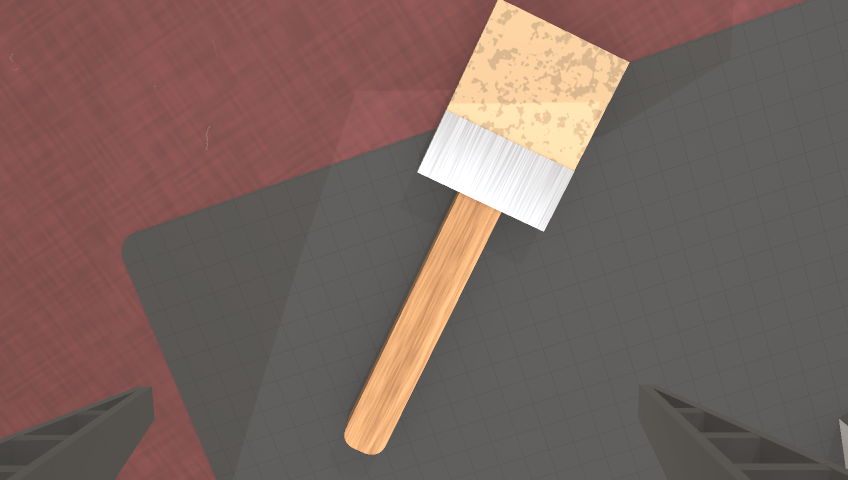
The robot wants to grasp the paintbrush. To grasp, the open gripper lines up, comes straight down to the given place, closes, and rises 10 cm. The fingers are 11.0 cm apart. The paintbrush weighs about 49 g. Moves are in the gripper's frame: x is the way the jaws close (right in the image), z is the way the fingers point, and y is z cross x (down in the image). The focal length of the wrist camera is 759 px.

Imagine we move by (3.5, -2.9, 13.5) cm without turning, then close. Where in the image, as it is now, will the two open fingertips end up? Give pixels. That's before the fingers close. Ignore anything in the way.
(361, 195) and (642, 193)

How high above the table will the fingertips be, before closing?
0.8 cm

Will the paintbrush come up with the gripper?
Yes.
